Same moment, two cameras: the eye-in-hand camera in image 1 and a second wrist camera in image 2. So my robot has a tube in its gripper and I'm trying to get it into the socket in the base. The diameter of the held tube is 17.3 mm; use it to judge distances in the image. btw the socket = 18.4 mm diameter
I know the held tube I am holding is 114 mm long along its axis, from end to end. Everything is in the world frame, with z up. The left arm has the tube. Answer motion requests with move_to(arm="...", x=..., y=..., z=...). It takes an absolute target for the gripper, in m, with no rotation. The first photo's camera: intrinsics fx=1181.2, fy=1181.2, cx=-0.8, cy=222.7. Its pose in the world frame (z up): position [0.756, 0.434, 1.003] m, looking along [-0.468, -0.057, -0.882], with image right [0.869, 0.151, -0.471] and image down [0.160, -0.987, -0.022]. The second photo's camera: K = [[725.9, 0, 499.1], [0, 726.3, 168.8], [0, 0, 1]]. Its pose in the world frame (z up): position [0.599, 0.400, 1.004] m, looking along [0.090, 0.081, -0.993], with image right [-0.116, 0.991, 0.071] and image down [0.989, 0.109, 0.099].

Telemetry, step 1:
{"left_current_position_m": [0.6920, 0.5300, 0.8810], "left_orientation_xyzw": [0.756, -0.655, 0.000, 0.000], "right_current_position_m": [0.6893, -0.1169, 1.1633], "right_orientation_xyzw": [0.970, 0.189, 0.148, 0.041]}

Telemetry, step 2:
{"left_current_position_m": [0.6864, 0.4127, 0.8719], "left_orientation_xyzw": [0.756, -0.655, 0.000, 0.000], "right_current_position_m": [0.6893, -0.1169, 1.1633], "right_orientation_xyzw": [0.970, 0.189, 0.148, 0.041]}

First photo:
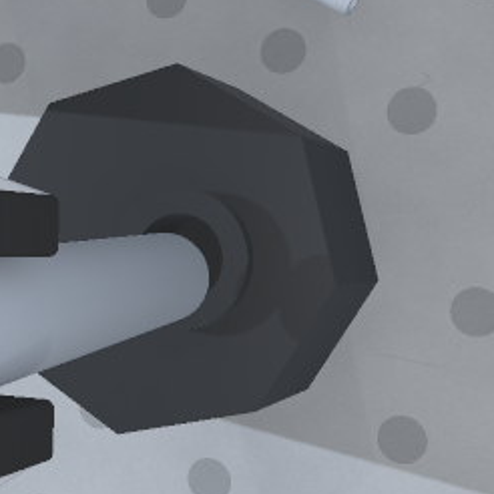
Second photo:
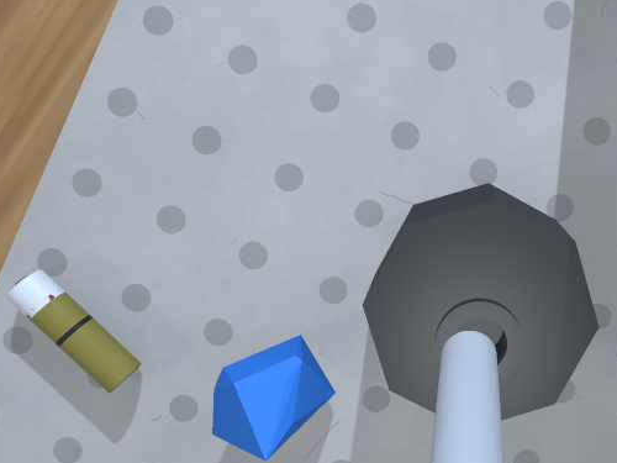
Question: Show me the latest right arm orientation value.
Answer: [0.970, 0.189, 0.148, 0.041]
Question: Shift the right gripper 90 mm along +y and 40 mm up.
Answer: move_to(arm="right", x=0.6893, y=-0.0269, z=1.2033)
